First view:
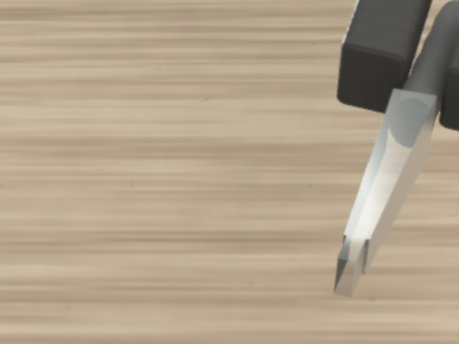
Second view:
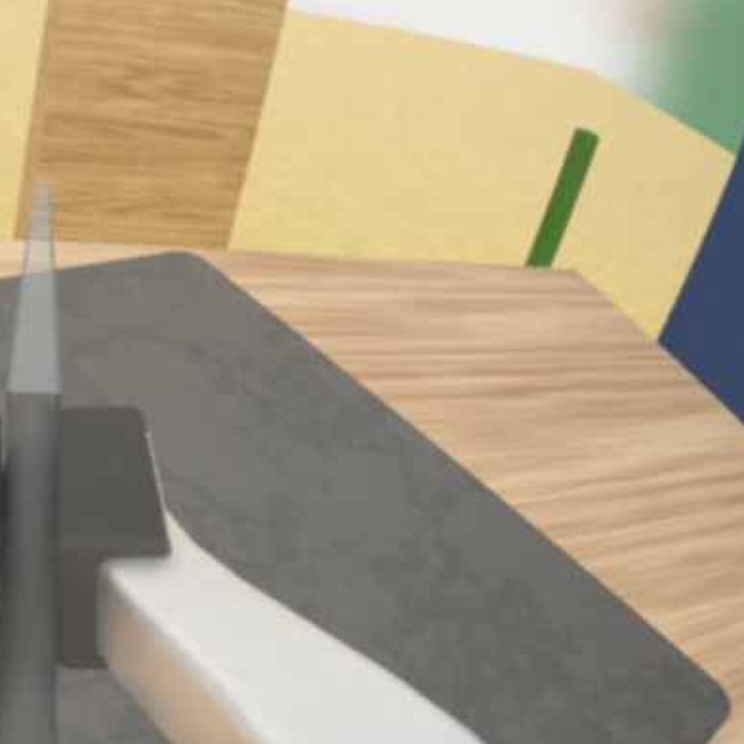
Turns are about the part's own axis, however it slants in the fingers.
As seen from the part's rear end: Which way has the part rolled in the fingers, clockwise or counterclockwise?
clockwise
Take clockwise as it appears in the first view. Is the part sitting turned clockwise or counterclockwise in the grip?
counterclockwise
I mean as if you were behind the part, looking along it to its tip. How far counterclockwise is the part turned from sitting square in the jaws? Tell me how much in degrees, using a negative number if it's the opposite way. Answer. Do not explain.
-4
